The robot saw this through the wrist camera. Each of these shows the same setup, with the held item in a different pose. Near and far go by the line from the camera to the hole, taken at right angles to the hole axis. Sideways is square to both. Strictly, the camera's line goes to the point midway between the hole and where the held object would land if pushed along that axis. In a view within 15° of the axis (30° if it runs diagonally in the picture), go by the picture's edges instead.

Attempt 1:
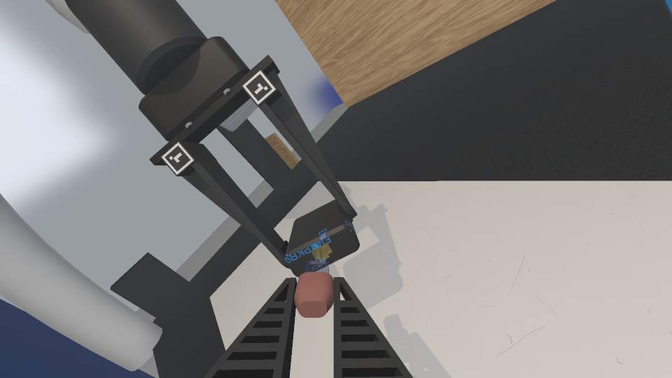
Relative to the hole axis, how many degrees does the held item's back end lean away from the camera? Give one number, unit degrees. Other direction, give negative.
0.1

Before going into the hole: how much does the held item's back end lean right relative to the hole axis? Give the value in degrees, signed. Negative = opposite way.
-3.6

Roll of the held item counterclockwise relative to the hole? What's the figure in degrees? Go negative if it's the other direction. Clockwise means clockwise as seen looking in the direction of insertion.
-26.3
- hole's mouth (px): (321, 251)
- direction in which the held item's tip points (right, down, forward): [0.00, -0.24, 0.97]
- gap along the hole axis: 27.0 mm

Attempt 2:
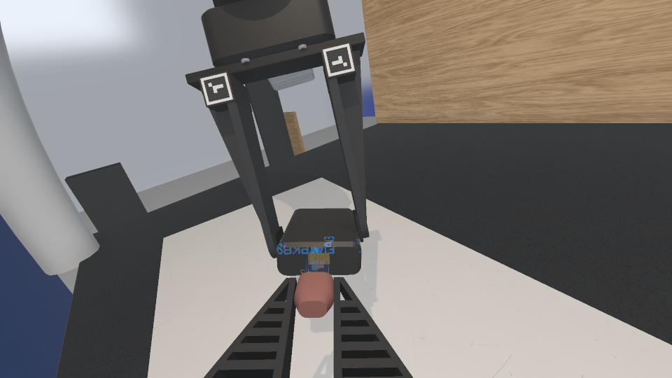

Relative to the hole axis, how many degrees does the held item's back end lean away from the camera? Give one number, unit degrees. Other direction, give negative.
0.0

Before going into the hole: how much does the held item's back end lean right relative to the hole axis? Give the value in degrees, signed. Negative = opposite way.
0.0

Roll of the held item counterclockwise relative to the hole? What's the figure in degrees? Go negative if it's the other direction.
0.0
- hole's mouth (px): (318, 258)
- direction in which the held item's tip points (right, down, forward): [0.00, -0.24, 0.97]
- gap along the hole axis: 7.5 mm

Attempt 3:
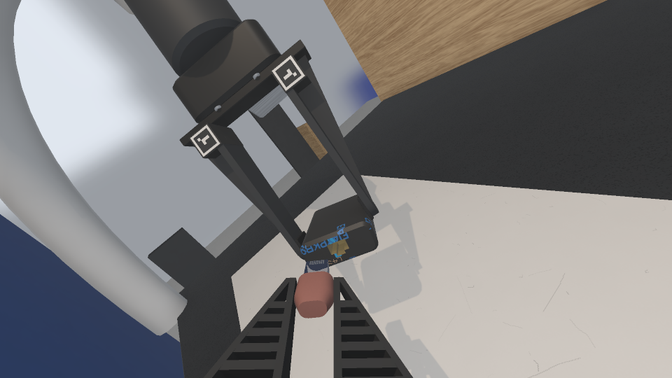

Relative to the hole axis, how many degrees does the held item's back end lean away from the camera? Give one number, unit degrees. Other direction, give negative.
-1.9

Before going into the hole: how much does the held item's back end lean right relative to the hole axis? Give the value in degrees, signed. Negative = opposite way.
3.1

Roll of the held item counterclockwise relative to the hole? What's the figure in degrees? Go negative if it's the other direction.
-17.6
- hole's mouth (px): (338, 246)
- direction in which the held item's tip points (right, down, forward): [0.00, -0.24, 0.97]
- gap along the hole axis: 23.7 mm

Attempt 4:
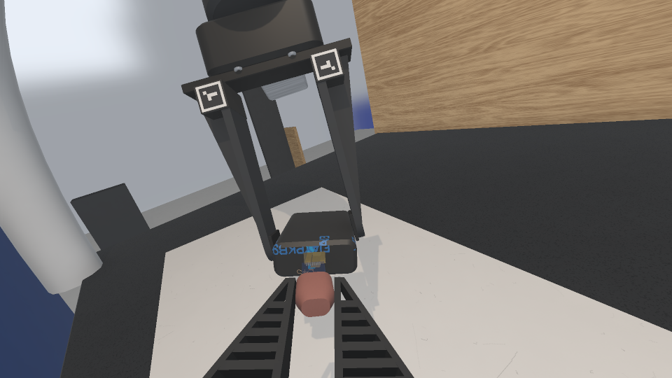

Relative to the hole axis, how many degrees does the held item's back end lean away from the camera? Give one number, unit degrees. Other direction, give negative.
-1.2

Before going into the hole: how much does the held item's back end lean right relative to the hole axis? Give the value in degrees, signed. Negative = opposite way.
6.4

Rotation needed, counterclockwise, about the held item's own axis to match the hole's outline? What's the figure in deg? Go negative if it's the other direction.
1.5
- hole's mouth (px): (314, 257)
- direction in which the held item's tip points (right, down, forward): [-0.12, -0.18, 0.98]
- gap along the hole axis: 8.4 mm

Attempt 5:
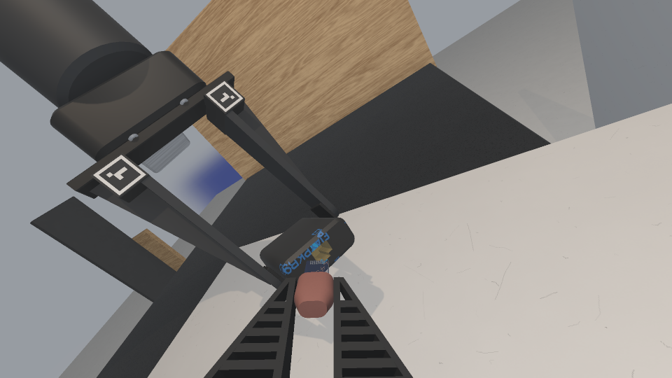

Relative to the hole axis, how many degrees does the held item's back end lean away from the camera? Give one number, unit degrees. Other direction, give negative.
-19.8

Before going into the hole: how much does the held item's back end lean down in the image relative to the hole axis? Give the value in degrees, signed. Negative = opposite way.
28.2

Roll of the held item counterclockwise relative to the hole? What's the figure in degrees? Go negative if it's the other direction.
-29.4
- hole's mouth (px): (322, 251)
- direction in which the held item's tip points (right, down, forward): [0.00, -0.24, 0.97]
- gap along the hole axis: 11.3 mm

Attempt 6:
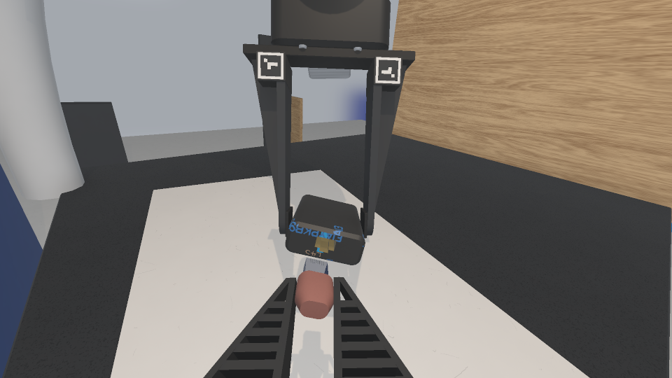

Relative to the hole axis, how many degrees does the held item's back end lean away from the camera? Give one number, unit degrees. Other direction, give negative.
0.2

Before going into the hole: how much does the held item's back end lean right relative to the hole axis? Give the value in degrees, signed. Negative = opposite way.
3.6

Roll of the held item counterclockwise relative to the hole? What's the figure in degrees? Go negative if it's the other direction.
-2.2
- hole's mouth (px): (325, 243)
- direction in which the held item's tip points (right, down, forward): [-0.06, -0.26, 0.96]
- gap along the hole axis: 20.6 mm
